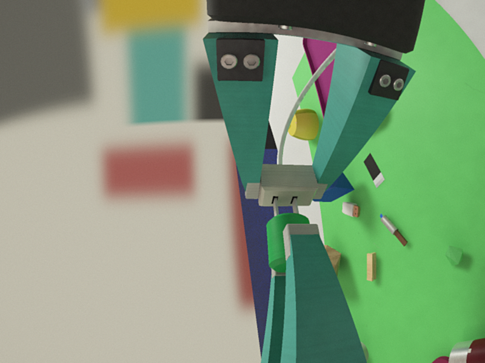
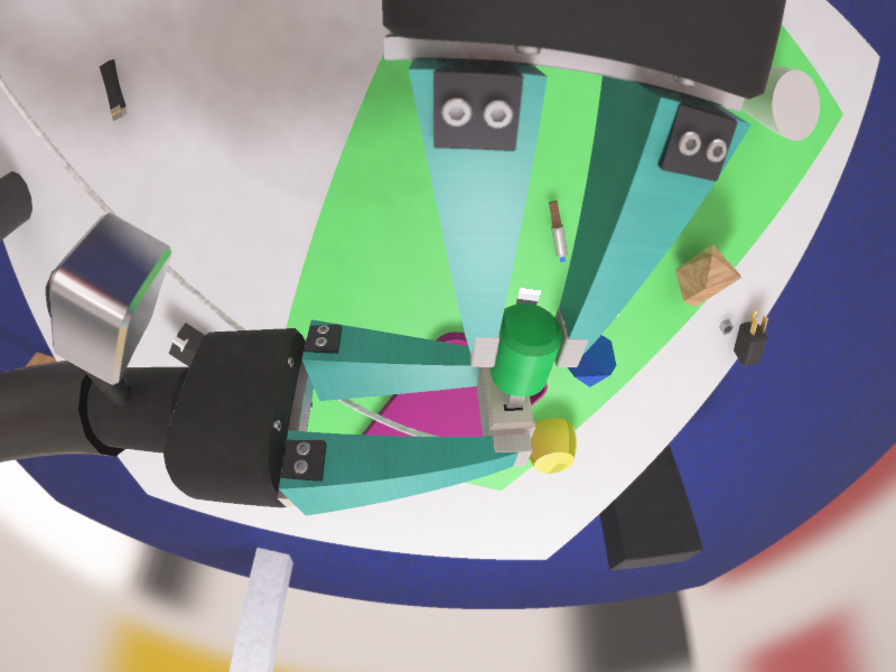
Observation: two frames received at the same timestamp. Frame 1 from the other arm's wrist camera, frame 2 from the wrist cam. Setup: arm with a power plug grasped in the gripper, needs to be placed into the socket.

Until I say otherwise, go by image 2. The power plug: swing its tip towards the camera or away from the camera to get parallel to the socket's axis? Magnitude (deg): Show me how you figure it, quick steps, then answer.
If it were straight, the power plug would be seen about 35° from end-on
It's seen about 35° from end-on
Its tail end leans 35 - 35 = 0°
Final answer: 0 degrees
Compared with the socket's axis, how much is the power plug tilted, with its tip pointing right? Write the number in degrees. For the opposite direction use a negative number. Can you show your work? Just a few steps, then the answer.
Tip at (511, 394)
30 mm back along its center line: (523, 351)
If it were straight, that would be at (523, 351)
The difference has a component of 0.0 px right
At about 2.6 px/mm, that's 0.0 / 2.6 = 0.0 mm
Its tail end leans asin(0.0 / 30) = 0° that way
Final answer: 0
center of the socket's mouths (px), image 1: (284, 200)
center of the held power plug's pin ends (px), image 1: (284, 200)
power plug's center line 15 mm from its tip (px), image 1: (287, 220)
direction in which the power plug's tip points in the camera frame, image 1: [0.01, -0.75, 0.66]
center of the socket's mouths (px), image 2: (511, 395)
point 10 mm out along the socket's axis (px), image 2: (514, 381)
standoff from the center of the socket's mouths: 0.2 mm
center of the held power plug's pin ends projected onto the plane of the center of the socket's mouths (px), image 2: (511, 394)
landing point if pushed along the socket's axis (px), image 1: (284, 200)
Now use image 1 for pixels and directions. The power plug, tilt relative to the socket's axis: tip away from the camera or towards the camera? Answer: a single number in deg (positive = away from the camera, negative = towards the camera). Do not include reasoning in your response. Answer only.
0
